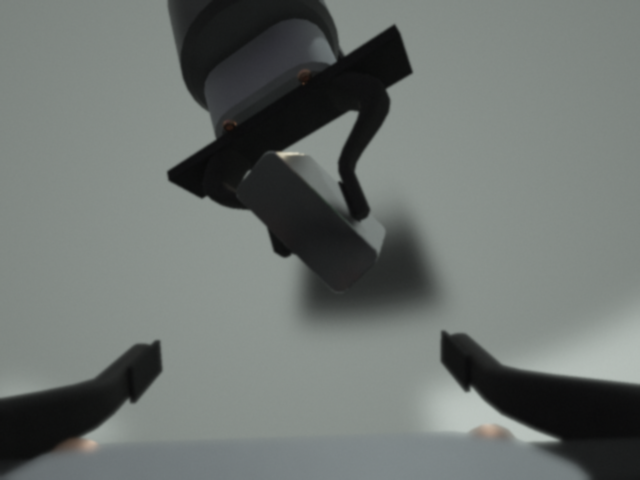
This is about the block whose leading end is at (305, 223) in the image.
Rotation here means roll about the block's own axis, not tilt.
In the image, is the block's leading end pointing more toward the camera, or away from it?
toward
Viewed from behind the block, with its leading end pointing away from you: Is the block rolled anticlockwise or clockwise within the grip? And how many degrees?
18.9° clockwise
